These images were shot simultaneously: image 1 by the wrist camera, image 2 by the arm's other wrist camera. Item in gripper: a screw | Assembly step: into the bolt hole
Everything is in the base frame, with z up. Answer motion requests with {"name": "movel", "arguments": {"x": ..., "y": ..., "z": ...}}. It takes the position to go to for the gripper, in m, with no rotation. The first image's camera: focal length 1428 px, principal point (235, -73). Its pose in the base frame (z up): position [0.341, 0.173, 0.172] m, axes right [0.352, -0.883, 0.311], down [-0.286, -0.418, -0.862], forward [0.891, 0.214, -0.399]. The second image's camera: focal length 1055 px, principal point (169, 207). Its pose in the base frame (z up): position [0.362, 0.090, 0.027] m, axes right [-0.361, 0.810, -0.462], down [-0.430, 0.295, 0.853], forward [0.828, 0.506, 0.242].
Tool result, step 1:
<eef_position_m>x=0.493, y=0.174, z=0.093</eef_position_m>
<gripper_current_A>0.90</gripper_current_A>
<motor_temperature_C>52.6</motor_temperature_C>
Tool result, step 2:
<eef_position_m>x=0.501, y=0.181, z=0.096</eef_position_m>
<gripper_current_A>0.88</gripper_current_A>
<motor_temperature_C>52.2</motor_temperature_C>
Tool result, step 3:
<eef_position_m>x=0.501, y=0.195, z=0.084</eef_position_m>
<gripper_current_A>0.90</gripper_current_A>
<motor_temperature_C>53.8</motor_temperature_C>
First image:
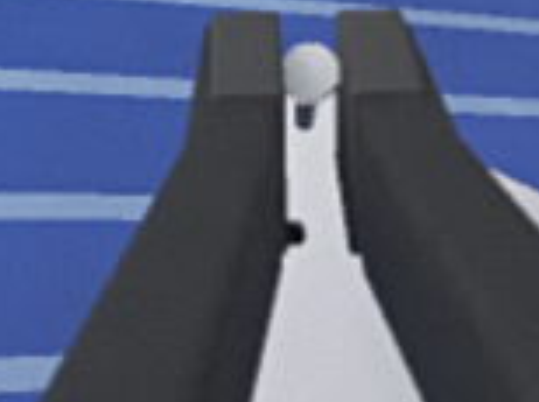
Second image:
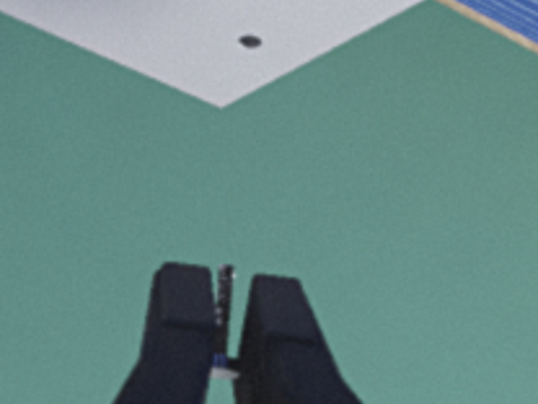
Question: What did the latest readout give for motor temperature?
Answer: 53.8 C
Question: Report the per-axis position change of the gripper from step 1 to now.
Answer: x=0.008, y=0.021, z=-0.009
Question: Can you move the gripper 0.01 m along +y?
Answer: {"name": "movel", "arguments": {"x": 0.501, "y": 0.205, "z": 0.084}}
